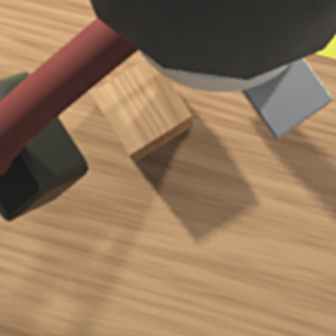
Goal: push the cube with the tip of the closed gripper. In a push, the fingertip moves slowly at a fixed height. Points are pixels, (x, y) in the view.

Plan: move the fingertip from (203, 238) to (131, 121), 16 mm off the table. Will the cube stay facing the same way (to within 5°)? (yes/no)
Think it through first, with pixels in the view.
In the view, it goes mostly up.
The center of mass is at (143, 110).
The push's line passes left of the center of mass.
Pushing up, left of the center of mass, turns it clockwise.
Answer: no
